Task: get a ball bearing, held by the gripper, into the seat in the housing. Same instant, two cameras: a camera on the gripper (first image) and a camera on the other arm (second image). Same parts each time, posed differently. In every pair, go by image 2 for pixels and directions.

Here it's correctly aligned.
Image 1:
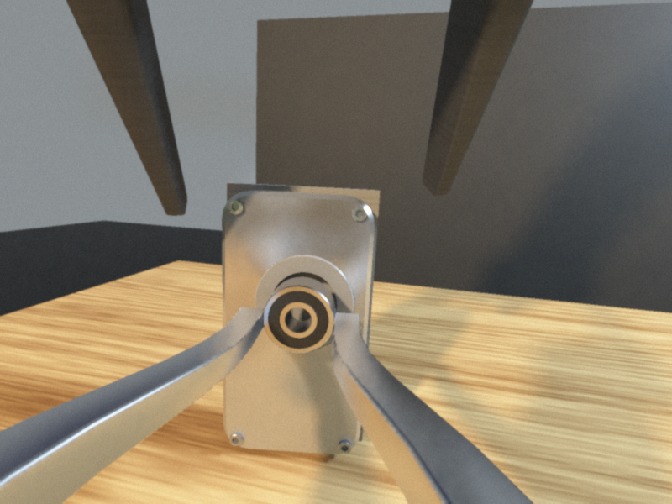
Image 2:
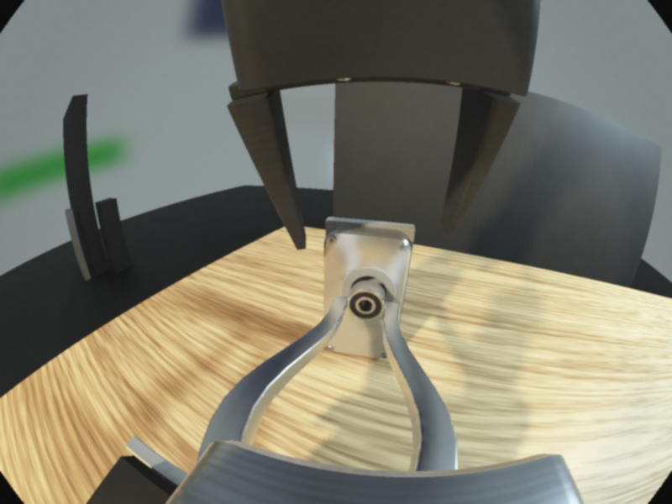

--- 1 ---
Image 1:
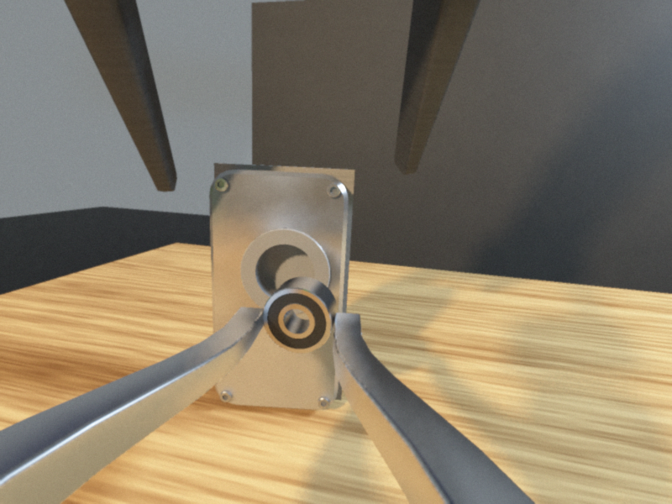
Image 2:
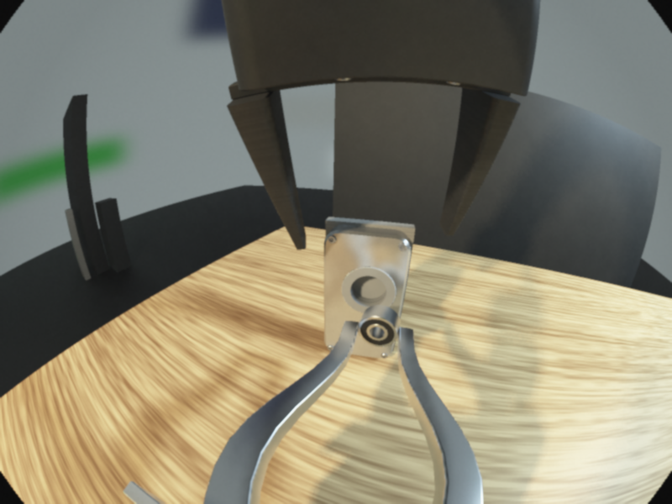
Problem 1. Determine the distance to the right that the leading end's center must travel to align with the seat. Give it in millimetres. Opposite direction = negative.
-10
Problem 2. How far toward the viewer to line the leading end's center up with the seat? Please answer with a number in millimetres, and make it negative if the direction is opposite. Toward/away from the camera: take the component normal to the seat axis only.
5
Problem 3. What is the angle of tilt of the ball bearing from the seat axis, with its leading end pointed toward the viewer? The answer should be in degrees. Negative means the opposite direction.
3.0
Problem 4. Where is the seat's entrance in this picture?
(368, 292)
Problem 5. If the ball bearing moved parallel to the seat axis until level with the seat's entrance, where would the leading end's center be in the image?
(383, 301)

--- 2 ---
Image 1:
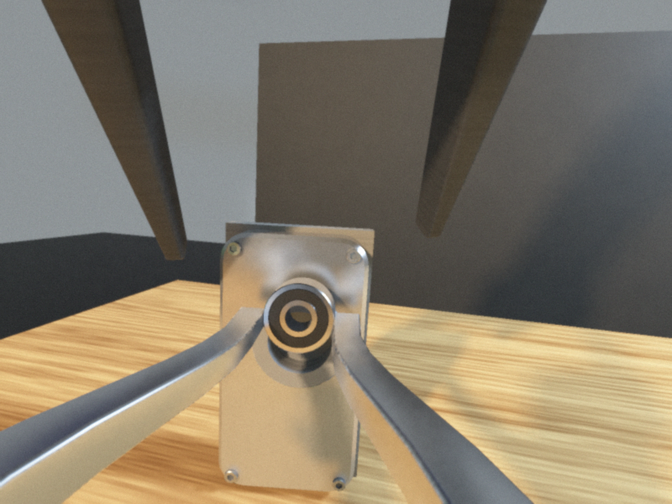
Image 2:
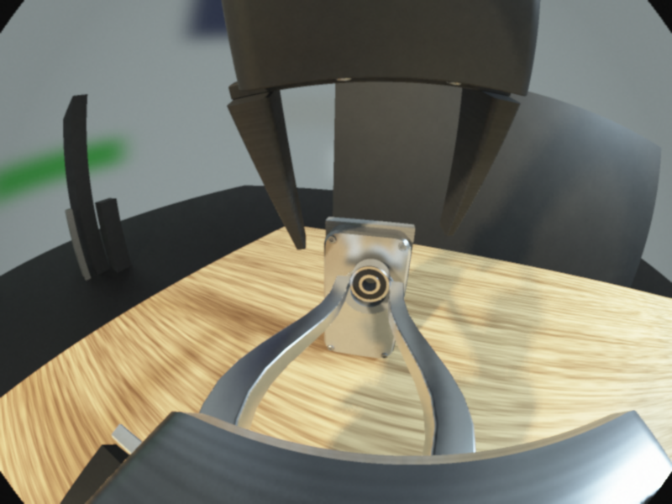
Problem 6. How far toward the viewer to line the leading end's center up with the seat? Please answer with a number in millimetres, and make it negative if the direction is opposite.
-14
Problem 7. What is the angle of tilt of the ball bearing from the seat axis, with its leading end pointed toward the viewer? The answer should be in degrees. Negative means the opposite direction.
-3.0
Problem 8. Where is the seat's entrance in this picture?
(368, 292)
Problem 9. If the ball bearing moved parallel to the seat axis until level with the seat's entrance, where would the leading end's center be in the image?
(371, 272)

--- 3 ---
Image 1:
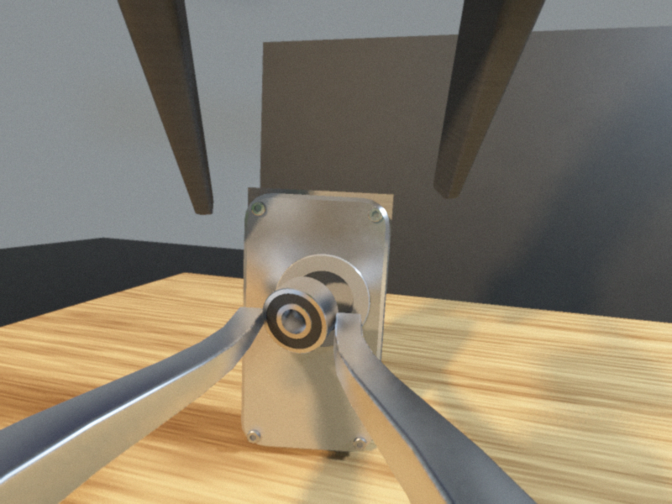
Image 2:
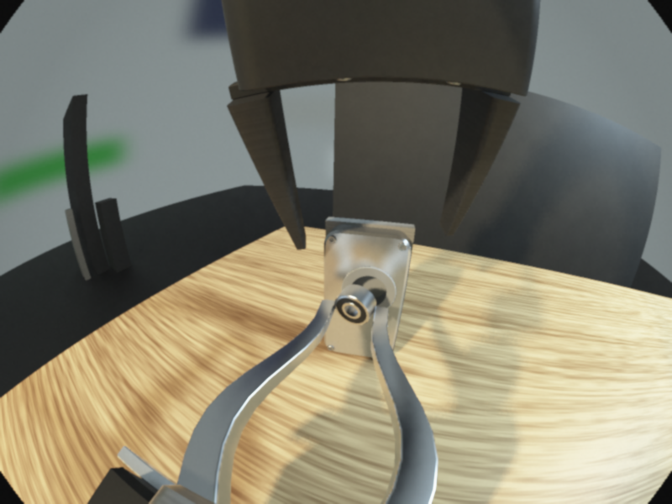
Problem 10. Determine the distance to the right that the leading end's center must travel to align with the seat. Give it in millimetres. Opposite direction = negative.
4
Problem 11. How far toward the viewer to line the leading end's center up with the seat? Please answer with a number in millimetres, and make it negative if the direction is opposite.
0
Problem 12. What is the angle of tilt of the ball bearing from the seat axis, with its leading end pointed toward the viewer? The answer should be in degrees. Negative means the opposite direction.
11.4
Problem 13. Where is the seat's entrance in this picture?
(368, 292)
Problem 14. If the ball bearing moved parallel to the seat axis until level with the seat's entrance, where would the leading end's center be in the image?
(361, 290)
